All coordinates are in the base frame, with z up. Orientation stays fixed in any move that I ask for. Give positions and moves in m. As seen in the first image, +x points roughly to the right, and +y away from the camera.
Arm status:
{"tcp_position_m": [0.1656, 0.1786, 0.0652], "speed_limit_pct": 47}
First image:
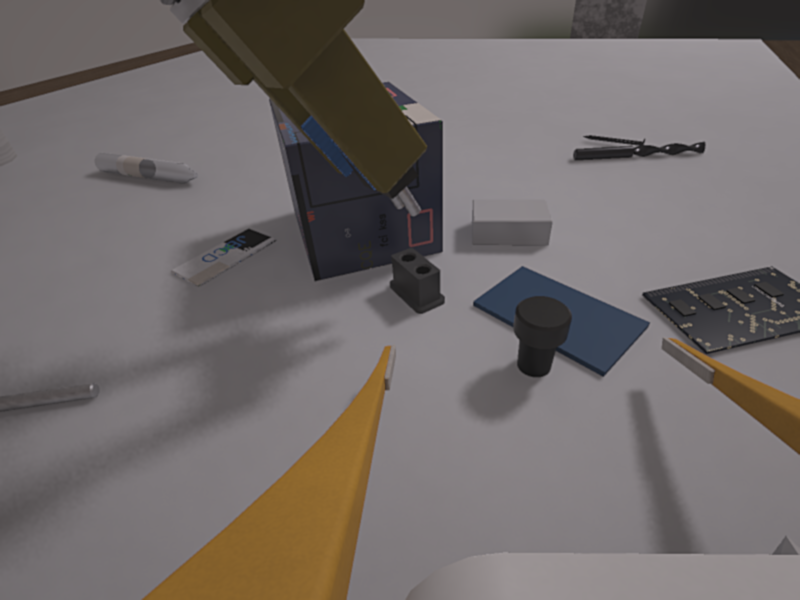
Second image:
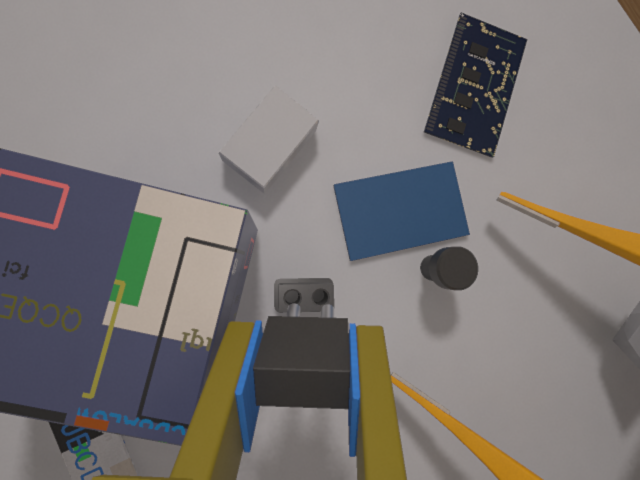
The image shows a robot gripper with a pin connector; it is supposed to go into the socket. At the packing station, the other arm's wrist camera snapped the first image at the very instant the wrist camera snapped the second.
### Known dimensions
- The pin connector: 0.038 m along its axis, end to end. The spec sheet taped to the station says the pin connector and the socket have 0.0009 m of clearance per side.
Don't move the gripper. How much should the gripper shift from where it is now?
[0.0000, 0.0000, 0.0000]

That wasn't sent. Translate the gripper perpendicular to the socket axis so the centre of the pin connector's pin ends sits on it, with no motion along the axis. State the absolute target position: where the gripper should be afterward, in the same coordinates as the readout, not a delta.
[0.1675, 0.1788, 0.0652]
